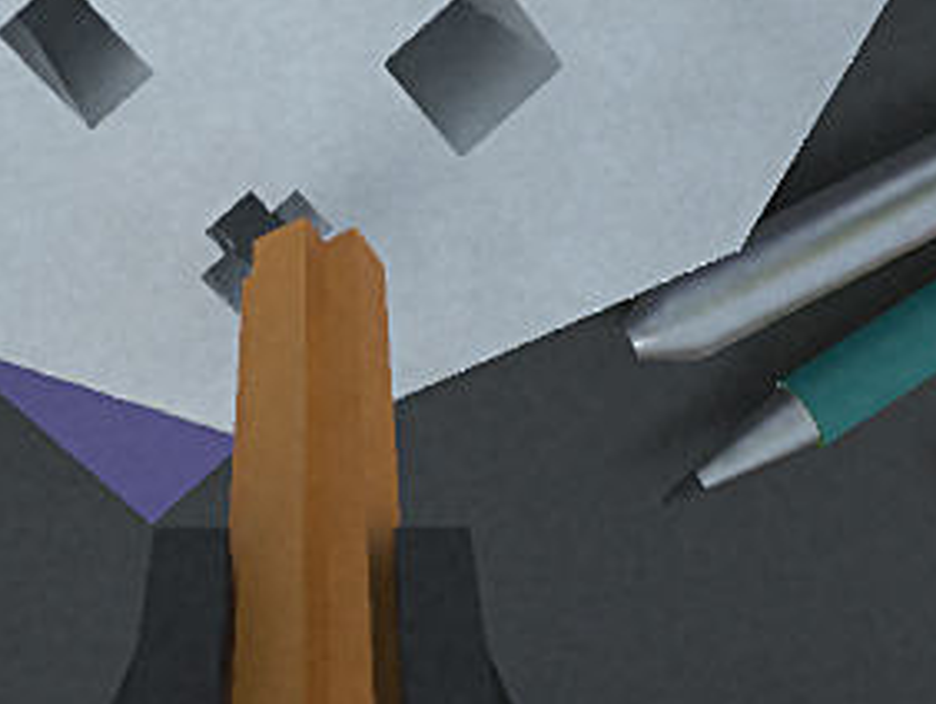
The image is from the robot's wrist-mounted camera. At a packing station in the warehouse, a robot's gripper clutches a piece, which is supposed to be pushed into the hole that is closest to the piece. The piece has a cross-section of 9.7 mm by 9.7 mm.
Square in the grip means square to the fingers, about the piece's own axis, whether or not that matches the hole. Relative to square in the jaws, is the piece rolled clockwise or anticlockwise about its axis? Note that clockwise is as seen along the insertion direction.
Anticlockwise
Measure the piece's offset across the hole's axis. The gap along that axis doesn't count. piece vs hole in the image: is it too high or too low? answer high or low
high
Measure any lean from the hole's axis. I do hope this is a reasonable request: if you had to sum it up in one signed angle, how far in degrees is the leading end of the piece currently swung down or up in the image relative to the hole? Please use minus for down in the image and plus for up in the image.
+13°
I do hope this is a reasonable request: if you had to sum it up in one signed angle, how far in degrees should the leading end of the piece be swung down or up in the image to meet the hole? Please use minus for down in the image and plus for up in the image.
-13°
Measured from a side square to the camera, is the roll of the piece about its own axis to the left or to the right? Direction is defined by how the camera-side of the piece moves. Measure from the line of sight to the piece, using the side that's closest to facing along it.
Left
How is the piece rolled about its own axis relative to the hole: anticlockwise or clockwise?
Clockwise
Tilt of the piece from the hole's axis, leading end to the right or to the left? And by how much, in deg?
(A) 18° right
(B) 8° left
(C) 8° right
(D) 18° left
A
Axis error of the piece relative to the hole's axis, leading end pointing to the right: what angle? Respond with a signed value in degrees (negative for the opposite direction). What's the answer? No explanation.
18
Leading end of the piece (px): (313, 273)
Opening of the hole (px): (267, 252)
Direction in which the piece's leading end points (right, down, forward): [0.00, -0.58, 0.82]
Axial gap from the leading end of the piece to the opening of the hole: 7 mm
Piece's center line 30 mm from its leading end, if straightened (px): (479, 483)
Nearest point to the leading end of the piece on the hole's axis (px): (295, 290)
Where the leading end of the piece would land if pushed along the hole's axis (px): (284, 235)
